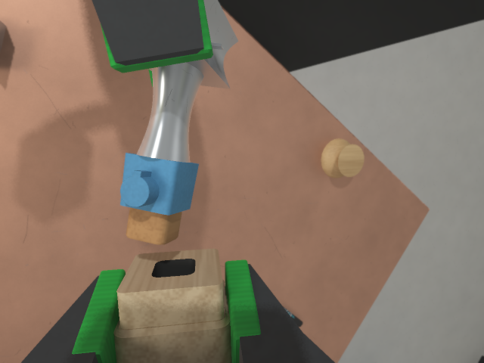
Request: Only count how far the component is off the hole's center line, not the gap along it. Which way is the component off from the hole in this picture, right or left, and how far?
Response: Left, 5.0 mm
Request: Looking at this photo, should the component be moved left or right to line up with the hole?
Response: It should be moved right.
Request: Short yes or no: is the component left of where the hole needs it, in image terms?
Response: Yes
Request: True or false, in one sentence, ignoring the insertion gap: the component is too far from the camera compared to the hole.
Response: False, it is not too far from the camera.
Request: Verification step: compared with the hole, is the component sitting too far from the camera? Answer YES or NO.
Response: NO
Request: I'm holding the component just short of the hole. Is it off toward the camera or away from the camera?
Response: It's off toward the camera.
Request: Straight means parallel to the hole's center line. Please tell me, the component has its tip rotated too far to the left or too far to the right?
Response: Too far to the left.
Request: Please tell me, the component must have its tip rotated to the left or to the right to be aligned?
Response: To the right.
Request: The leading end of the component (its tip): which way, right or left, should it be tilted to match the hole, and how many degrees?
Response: Right, 12.2°
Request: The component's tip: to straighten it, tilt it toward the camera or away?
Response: Away, by 2.3°.
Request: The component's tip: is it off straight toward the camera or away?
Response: Toward, by 2.3°.
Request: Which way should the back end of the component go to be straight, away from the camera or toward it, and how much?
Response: Toward the camera, 2.3 degrees.
